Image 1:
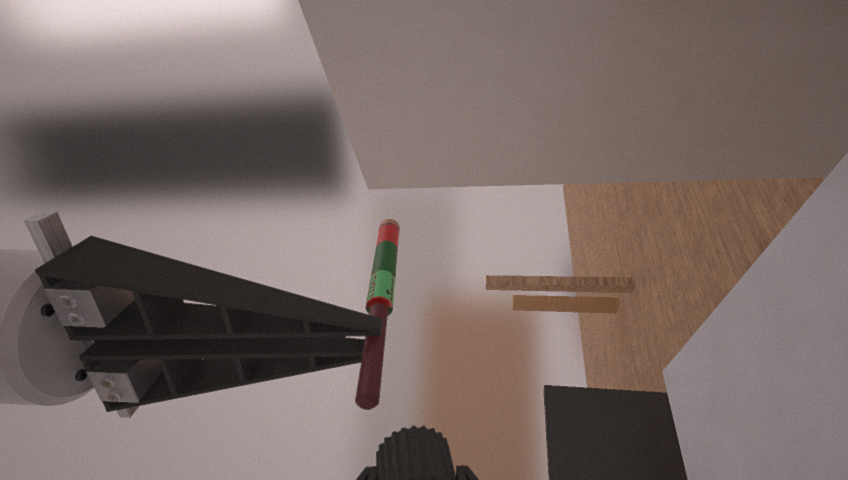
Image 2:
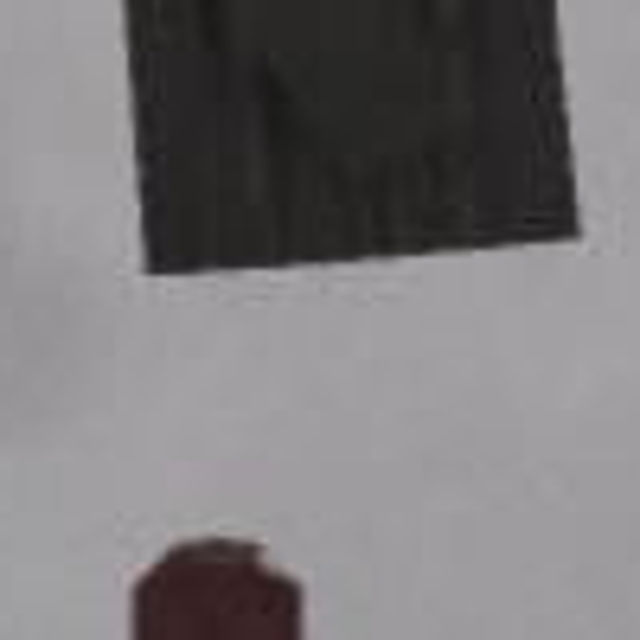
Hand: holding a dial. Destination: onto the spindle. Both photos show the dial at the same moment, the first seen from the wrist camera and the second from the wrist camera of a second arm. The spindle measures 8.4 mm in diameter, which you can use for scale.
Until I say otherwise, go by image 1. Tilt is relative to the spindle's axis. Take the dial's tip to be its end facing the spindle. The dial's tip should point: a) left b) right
b
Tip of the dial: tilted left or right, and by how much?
Left by 7°
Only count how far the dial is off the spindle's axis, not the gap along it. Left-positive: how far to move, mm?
16.4 mm
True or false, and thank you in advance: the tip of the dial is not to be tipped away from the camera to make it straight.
True
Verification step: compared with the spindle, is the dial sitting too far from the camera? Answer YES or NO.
YES
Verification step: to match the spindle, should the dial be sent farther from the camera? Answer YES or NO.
NO
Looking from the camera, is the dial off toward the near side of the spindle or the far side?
Far side
